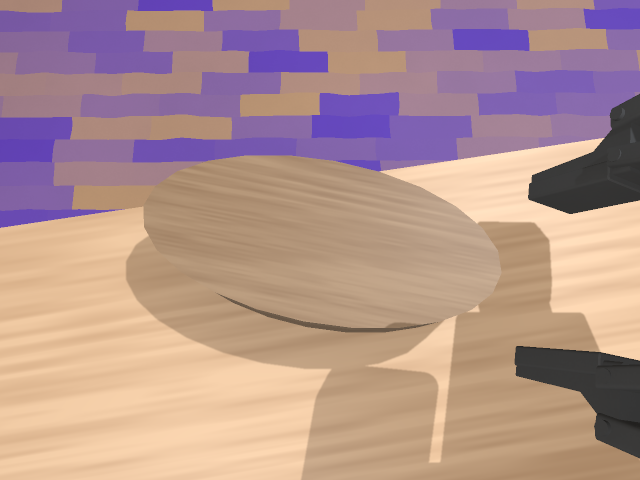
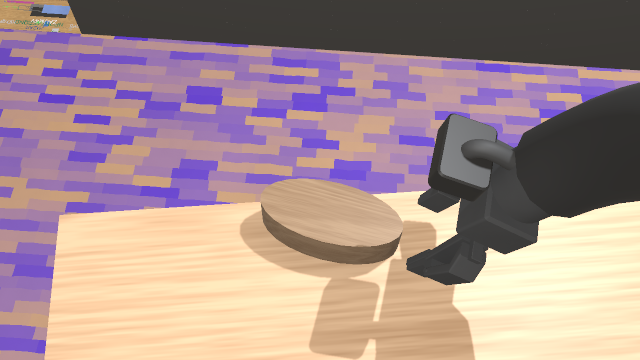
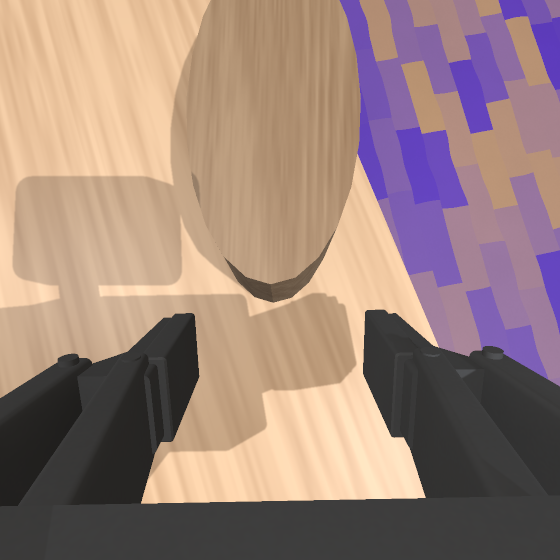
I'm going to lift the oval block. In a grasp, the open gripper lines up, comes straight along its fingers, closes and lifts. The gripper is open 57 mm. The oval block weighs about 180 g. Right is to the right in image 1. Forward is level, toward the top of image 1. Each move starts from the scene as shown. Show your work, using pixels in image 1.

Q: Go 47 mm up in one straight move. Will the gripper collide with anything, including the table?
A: Path of the gripper's tip: [544, 276] to [609, 254]
Height above the table: 36 mm to 83 mm
Nothing is in the way.
Answer: No.

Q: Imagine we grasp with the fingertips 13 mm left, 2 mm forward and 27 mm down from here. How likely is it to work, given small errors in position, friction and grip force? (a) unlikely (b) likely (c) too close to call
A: Open fingertips: [483, 345] and [495, 219]
Their height above the table: 8 mm
Way in: clear.
The fingers overlap it by 6 mm from their tips.
They meet a corner or a slope.
That's too steep for friction to hold.
Answer: a

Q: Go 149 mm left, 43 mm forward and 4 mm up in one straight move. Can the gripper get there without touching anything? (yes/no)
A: Path of the gripper's tip: [544, 276] to [167, 169]
Height above the table: 36 mm to 39 mm
After 31 mm, a finger hits the oval block at [435, 322].
Answer: no
